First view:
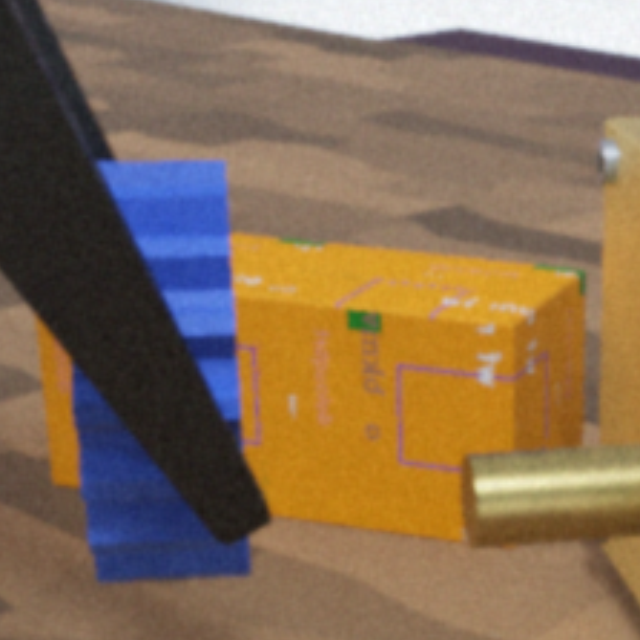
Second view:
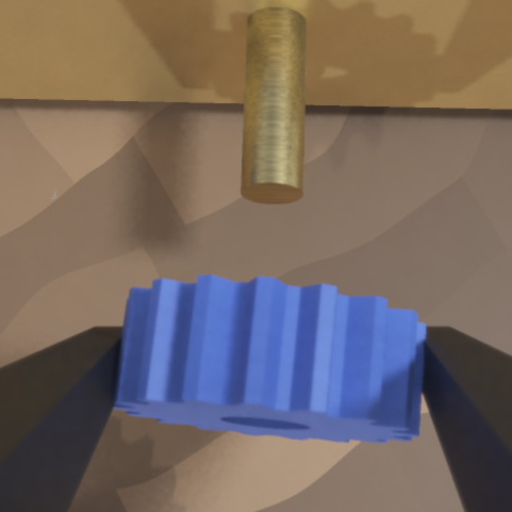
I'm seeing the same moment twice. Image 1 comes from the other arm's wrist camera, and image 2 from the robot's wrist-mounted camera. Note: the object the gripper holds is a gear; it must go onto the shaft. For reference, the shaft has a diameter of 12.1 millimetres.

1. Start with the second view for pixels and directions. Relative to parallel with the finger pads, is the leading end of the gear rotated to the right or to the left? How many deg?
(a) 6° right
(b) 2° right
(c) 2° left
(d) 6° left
a
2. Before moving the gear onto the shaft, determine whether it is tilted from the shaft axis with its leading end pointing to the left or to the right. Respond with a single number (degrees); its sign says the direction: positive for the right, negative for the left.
4
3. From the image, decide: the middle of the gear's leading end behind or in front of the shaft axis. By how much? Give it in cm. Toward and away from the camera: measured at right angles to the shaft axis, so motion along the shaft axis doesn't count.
1.9 cm in front
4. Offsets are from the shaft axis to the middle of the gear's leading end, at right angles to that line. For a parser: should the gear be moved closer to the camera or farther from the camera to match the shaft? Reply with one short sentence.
It should be moved farther from the camera.
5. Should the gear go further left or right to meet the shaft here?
left
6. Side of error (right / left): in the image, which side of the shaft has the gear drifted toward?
Right
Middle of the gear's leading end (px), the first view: (238, 372)
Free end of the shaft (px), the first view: (469, 501)
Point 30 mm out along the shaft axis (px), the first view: (231, 518)
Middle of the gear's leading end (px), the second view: (275, 315)
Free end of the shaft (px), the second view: (271, 193)
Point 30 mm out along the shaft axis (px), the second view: (267, 347)
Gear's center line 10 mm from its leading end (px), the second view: (269, 375)
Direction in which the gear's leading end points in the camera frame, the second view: [0.10, -0.96, 0.24]
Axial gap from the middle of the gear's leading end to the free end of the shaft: 2.8 cm
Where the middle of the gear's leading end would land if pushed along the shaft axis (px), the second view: (280, 155)
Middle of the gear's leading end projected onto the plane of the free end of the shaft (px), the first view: (470, 359)
